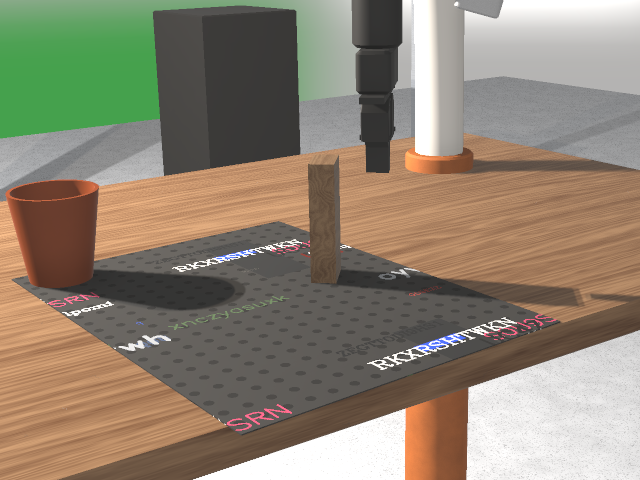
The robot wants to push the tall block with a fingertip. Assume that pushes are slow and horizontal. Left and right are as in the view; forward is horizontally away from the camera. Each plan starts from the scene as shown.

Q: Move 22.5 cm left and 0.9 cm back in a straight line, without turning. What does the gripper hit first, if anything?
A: The tall block

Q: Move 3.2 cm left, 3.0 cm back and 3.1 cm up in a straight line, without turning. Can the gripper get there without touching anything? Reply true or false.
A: true

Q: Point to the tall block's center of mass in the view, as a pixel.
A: (325, 218)
